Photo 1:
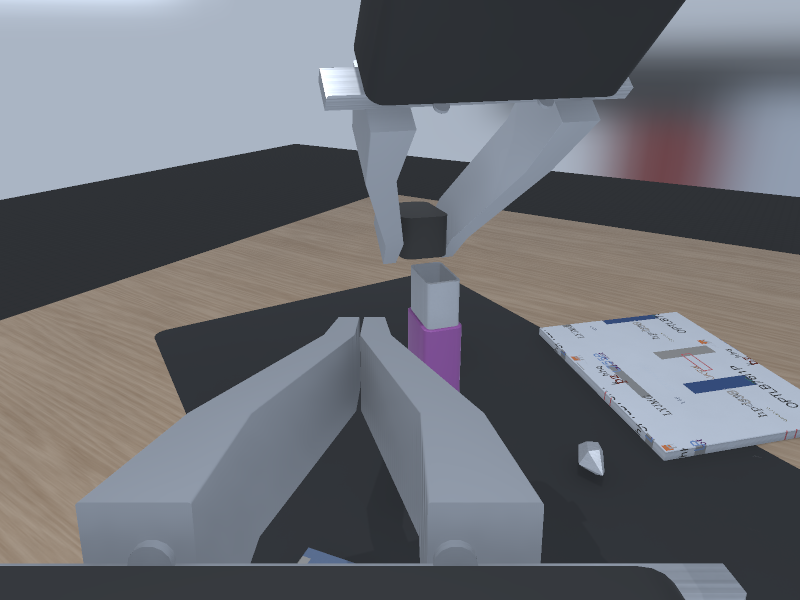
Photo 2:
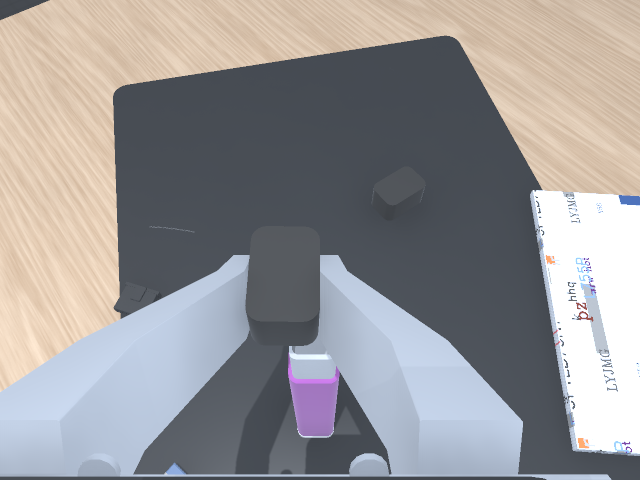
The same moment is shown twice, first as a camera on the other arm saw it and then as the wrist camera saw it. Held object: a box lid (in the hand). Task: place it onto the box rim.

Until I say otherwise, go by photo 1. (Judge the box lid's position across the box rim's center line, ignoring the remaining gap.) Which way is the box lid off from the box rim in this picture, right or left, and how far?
Left, 9 mm
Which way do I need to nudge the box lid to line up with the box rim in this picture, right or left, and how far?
Right, 9 mm
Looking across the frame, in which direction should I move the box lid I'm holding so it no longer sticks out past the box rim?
To the right.
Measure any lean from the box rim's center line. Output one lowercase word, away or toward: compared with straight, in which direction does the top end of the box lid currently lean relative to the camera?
away
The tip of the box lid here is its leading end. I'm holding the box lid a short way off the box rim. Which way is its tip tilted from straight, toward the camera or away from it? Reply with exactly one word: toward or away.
toward
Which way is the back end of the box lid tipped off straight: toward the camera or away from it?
The back end is tipped away from the camera.
